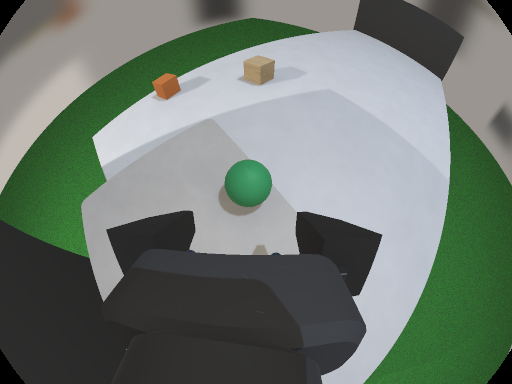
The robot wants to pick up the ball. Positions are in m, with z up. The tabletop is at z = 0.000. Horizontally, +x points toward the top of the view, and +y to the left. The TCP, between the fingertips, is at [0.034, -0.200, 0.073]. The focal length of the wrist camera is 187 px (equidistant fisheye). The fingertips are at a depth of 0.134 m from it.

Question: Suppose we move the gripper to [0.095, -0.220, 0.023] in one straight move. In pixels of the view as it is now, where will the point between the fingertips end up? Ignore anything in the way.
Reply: [266, 183]

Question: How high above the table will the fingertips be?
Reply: 0.023 m

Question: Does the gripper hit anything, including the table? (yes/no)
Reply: yes

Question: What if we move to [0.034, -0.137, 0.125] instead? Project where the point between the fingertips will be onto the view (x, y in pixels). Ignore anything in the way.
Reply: [129, 188]

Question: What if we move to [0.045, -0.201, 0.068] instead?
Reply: [246, 210]

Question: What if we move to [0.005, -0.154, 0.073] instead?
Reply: [180, 258]

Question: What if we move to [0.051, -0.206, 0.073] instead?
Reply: [252, 200]
